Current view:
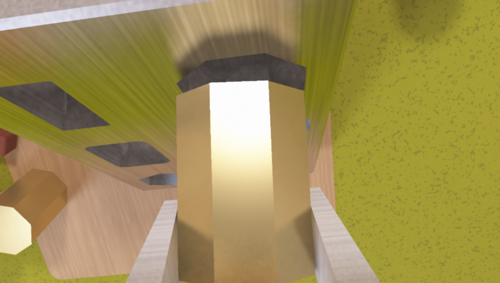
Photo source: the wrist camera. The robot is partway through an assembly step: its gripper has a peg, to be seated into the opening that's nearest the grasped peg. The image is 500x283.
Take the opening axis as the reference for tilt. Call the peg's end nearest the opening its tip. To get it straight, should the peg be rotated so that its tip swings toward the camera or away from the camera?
Away from the camera

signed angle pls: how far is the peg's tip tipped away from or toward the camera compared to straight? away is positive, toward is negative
-8°

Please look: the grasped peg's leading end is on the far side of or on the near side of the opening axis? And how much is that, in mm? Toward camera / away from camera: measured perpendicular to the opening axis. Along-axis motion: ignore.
2 mm to the near side

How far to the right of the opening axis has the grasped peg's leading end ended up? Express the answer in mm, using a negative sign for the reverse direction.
-1

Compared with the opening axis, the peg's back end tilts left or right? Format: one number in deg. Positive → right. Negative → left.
-3

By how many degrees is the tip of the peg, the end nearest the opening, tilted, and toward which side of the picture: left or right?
3° to the right

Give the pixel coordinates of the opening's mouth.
(243, 86)

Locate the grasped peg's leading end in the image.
(240, 100)

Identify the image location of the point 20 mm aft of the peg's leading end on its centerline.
(243, 168)

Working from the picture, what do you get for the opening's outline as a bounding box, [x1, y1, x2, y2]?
[178, 54, 306, 110]

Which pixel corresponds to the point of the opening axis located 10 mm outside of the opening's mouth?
(246, 118)

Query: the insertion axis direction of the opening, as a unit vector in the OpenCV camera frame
[-0.09, -0.95, 0.29]

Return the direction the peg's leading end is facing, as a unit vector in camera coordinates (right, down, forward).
[-0.04, -0.99, 0.15]

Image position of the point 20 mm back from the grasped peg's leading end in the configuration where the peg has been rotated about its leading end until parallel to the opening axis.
(246, 166)

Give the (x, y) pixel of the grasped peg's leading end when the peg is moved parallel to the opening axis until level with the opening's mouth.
(239, 84)
